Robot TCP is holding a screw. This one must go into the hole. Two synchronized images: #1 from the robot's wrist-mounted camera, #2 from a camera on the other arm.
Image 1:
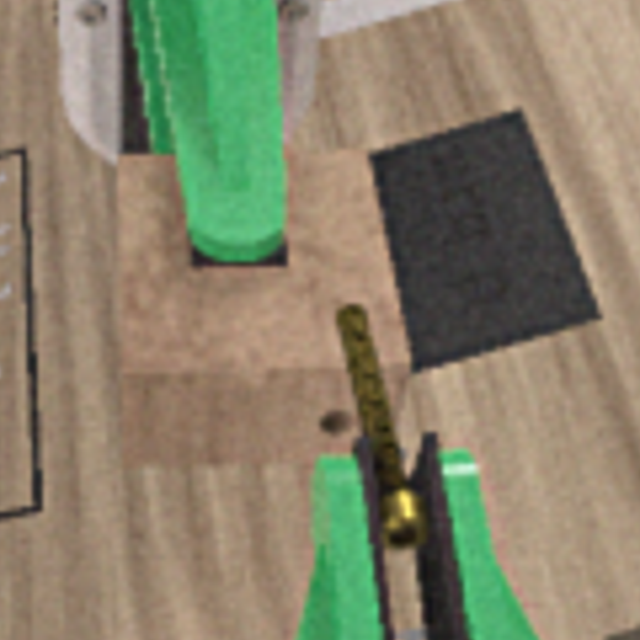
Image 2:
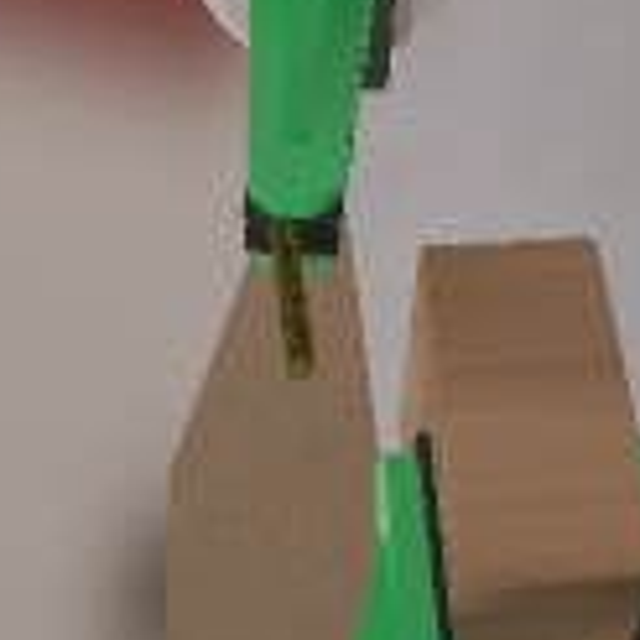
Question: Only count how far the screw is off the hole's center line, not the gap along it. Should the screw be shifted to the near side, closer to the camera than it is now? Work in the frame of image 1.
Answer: No

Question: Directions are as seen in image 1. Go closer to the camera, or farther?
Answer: Farther.

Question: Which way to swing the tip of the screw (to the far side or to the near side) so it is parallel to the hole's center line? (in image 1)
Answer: near side

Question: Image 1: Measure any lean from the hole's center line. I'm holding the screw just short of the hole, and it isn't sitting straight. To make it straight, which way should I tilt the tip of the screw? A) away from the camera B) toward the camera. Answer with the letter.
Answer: B

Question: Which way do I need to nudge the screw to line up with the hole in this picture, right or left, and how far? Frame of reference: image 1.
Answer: Left, 3 mm

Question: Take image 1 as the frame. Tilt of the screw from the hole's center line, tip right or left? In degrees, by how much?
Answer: left, 3 degrees
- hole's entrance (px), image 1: (337, 422)
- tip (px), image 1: (350, 313)
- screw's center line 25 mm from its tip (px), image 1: (401, 526)
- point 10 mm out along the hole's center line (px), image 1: (349, 503)
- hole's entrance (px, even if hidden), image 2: (476, 369)
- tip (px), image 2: (302, 372)
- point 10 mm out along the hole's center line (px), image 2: (464, 287)
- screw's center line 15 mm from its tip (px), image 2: (286, 255)
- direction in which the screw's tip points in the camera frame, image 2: [0.08, 0.62, -0.78]
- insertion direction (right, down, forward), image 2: [0.02, 0.66, -0.75]
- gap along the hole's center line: 0 mm
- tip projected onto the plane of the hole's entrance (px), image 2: (302, 374)
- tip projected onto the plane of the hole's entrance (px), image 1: (349, 311)

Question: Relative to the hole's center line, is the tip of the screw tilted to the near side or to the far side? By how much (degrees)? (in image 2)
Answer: near side, 2 degrees
